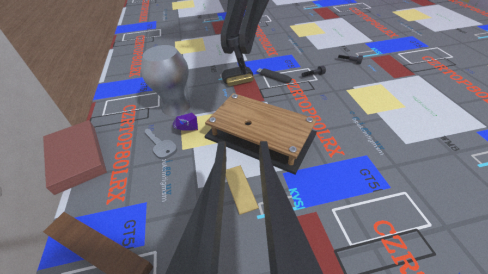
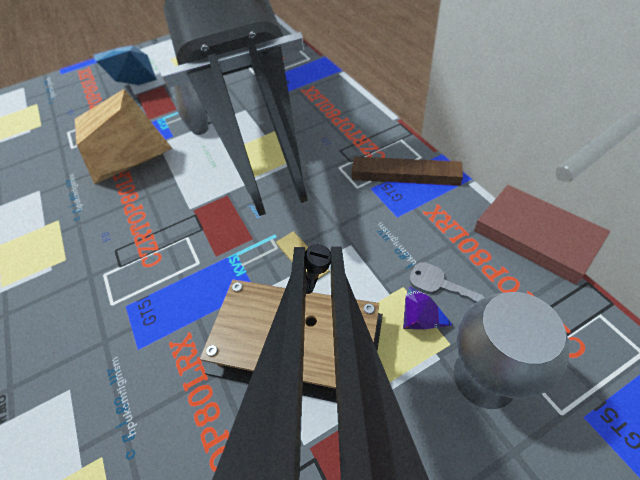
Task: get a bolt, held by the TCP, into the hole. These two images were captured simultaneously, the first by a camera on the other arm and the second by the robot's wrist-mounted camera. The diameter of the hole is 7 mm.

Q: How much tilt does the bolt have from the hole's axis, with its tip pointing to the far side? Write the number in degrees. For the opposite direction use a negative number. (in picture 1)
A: -8

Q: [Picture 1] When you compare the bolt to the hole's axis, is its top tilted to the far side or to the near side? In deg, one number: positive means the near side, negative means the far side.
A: -8

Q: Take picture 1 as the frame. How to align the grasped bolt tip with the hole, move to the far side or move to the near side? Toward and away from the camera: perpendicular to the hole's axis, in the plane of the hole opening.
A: near side

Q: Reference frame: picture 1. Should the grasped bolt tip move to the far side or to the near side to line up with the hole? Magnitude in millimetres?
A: 7.7 mm to the near side
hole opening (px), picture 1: x=248, y=122
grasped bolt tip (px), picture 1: x=244, y=73
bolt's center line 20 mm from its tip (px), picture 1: x=237, y=50
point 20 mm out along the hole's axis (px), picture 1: x=247, y=106
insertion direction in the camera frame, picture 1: [0.04, 0.69, 0.72]
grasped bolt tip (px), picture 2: x=307, y=288
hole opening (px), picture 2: x=310, y=320
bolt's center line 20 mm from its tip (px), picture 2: x=314, y=268
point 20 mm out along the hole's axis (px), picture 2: x=307, y=304
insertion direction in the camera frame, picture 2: [0.09, 0.60, 0.79]
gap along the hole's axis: 49.0 mm
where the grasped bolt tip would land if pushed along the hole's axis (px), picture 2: x=316, y=331
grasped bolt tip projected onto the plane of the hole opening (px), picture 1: x=246, y=117

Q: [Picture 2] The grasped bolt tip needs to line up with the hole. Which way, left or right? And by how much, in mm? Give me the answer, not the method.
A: 2.0 mm left

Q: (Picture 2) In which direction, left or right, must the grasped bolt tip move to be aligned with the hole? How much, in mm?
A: 2.0 mm left

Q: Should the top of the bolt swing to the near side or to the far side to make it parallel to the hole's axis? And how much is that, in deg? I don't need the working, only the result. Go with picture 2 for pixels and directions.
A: 7 deg to the far side
